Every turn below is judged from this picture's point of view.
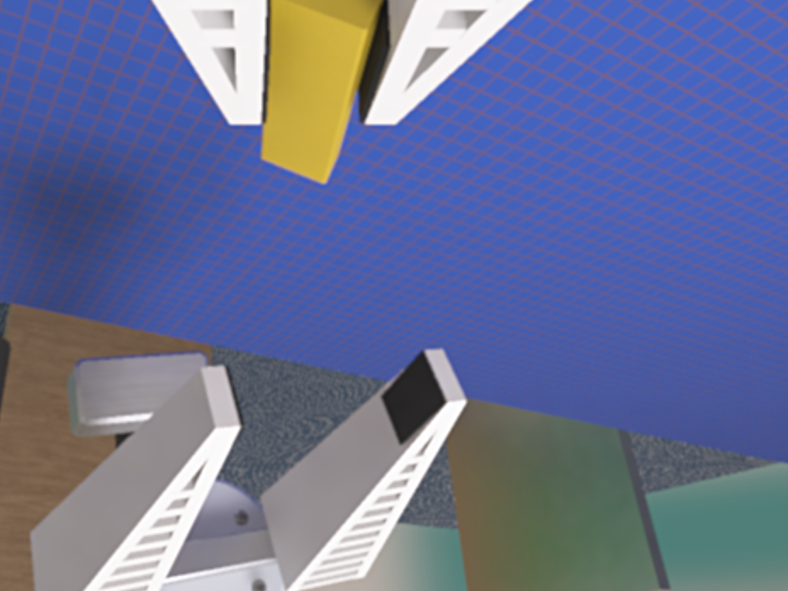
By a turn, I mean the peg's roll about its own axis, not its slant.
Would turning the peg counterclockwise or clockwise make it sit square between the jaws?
Counterclockwise
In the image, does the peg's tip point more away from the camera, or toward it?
Away
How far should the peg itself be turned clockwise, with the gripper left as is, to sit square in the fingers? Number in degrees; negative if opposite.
-24
